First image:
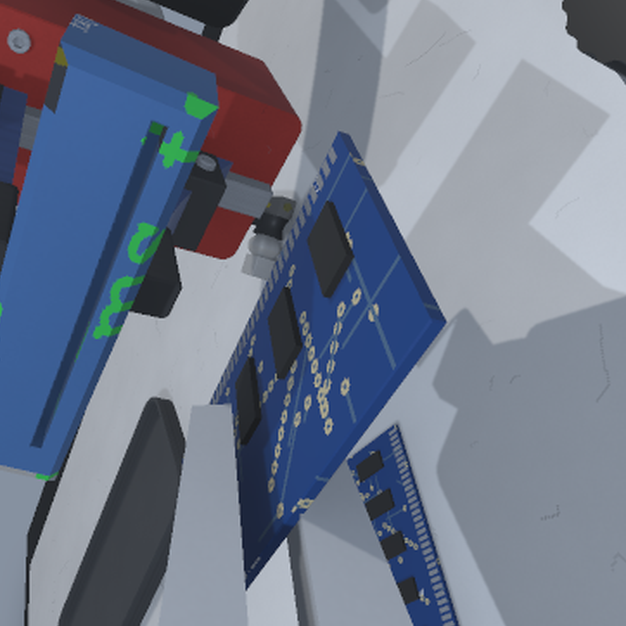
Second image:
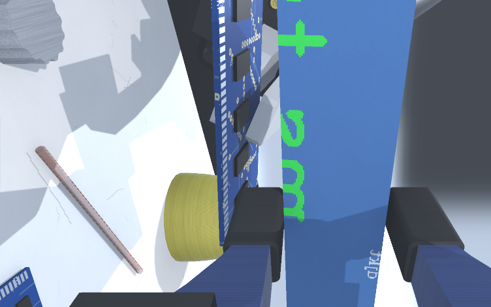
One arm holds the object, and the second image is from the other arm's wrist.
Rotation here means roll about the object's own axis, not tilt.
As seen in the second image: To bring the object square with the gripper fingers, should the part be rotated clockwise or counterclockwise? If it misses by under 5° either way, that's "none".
clockwise
